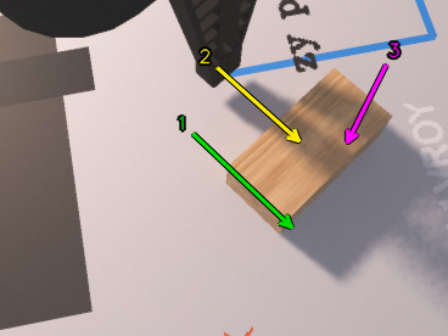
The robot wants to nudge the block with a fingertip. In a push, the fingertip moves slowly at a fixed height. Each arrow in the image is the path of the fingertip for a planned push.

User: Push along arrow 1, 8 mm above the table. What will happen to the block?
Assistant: It slides, and turns counterclockwise by about 50° (seen from above).
